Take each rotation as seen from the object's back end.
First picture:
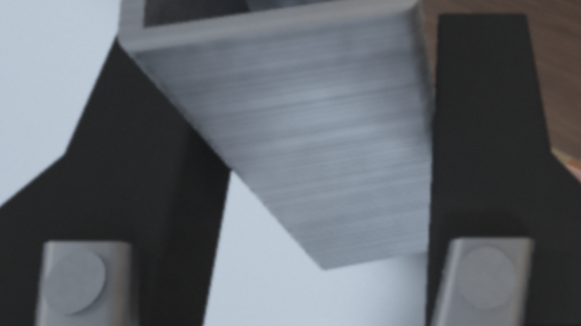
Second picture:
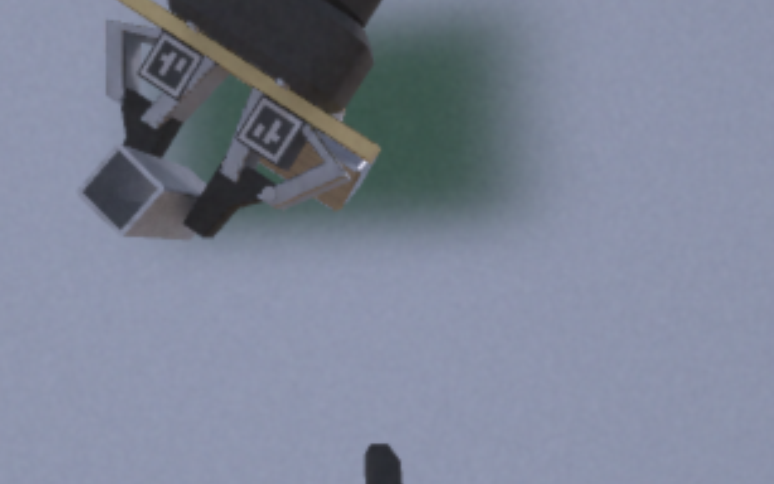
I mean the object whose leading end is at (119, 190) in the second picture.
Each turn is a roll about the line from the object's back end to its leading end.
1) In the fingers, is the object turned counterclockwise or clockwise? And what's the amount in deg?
10 degrees counterclockwise
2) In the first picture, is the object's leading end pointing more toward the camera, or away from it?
away
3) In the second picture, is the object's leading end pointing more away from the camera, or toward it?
toward
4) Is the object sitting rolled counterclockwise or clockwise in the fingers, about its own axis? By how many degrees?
10 degrees counterclockwise
